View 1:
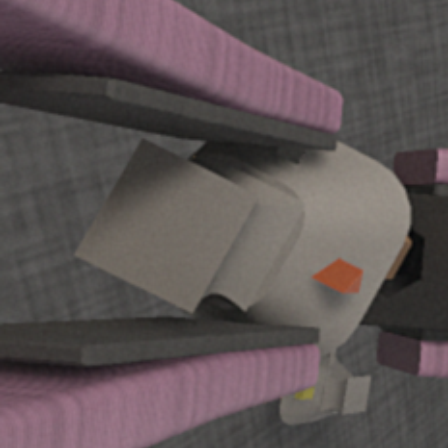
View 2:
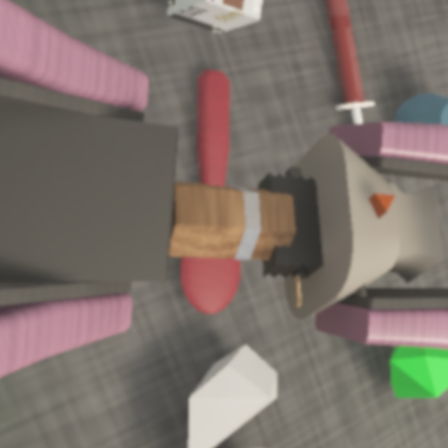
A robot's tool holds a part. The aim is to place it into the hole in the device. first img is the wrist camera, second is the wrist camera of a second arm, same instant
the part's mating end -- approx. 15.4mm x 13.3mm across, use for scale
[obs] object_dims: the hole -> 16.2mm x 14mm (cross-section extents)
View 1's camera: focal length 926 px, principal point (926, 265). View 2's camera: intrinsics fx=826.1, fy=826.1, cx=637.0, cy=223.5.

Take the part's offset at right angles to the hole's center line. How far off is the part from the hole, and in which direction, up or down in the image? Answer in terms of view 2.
2.1 mm down
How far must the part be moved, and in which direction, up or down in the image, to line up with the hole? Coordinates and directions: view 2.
2.1 mm up
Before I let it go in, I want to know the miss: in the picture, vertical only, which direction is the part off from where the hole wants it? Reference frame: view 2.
Down
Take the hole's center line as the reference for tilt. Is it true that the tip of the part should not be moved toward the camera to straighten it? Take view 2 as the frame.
No
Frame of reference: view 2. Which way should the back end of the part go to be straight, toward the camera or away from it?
Away from the camera, by 8°.
